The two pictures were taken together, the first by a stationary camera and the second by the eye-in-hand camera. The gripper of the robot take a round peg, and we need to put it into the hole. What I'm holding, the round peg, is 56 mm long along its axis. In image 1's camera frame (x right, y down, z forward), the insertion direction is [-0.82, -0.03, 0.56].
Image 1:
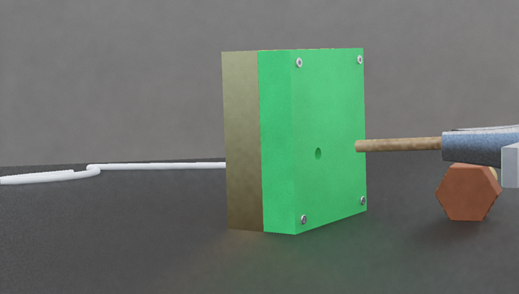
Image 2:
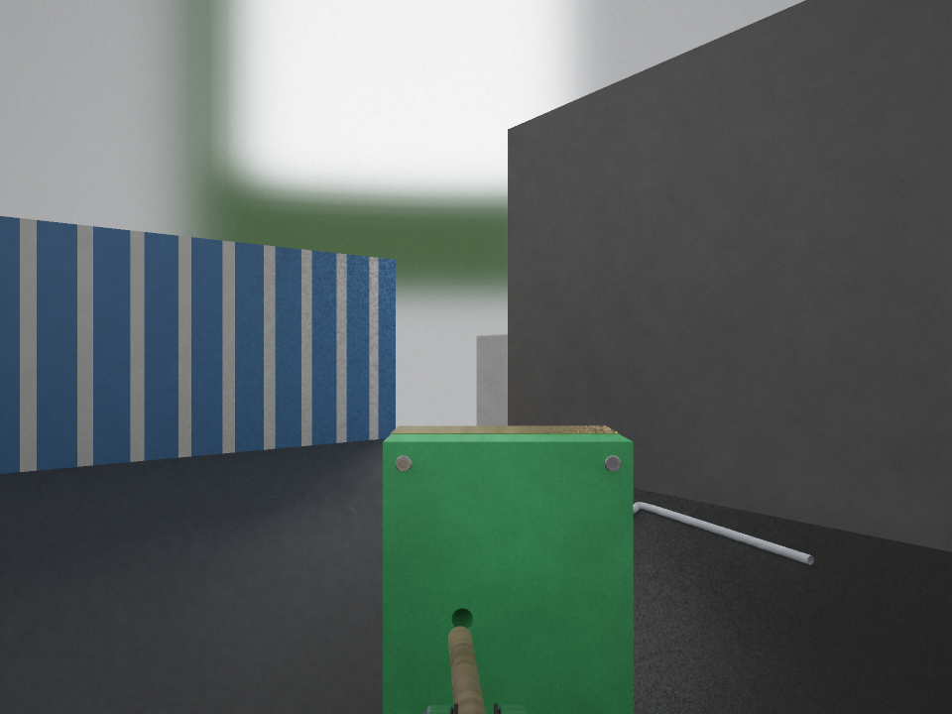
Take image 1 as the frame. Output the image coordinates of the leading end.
[357, 146]
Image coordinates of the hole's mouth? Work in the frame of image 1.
[318, 153]
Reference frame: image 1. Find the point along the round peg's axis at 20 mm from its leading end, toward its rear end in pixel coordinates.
[401, 144]
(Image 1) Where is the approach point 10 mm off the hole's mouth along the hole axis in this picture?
[337, 154]
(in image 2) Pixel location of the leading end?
[459, 638]
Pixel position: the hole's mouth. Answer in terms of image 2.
[462, 619]
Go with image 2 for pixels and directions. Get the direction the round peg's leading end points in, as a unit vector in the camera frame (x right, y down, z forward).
[-0.08, 0.06, 1.00]
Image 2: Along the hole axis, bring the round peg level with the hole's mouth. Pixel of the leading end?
[461, 604]
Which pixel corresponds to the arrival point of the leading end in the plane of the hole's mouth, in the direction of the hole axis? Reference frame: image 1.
[317, 145]
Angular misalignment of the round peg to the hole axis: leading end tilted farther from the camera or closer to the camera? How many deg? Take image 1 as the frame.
4° closer
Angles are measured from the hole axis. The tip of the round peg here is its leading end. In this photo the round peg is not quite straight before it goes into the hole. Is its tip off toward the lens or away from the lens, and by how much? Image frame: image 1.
Toward the lens, 4°
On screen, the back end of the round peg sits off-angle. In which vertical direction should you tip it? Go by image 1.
Down
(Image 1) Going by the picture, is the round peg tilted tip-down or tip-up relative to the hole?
tip-down
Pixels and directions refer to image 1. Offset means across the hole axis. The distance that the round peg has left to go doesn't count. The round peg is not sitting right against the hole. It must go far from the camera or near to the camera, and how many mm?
Far from the camera, by 1 mm.
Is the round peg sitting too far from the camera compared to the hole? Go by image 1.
No
